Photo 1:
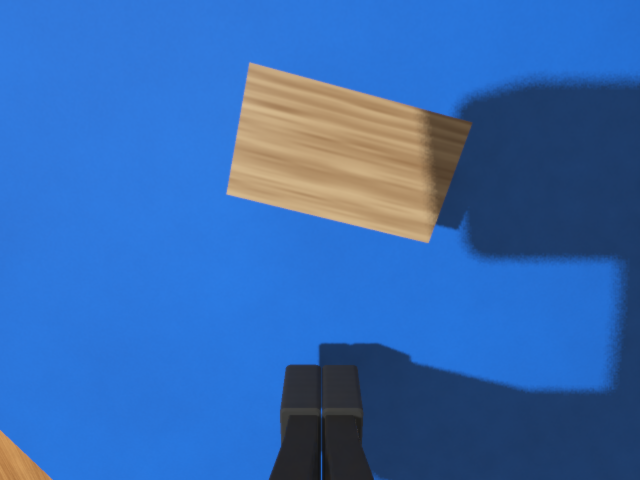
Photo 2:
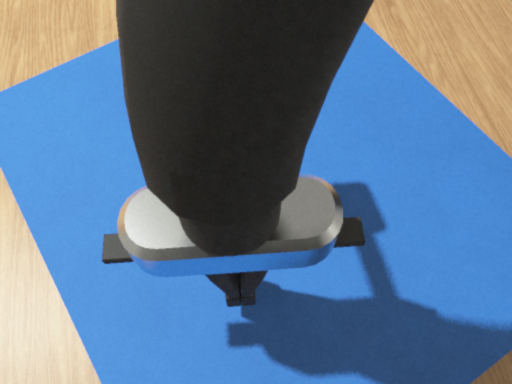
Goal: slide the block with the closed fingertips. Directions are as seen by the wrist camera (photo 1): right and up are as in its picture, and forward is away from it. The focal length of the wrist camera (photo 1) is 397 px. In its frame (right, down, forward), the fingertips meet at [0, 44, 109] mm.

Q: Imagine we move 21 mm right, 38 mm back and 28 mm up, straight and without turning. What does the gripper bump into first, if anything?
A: Nothing
